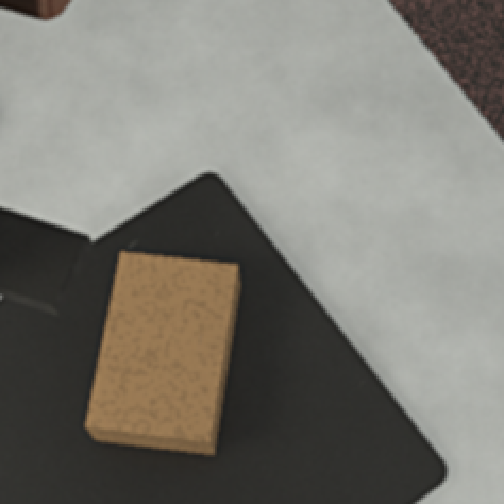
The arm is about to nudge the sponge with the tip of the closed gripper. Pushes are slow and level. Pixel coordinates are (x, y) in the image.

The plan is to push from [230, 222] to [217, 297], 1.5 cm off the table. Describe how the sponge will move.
It slides, and turns clockwise by about 10° (seen from above).
